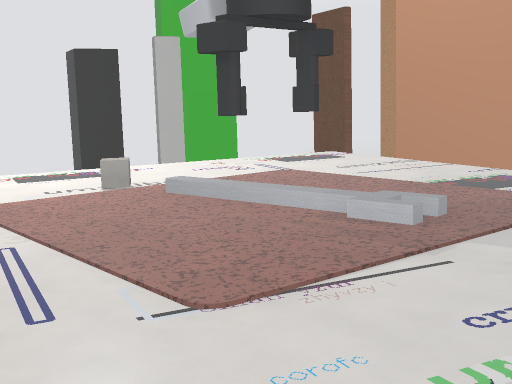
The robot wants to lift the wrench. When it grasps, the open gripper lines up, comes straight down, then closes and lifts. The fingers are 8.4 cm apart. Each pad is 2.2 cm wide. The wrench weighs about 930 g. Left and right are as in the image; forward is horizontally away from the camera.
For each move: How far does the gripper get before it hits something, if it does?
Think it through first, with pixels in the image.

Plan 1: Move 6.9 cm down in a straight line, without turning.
Path of the gripper's tip: (271, 113) to (273, 193)
Height above the table: 8.0 cm to 1.1 cm
Nothing is in the way.
Answer: All the way
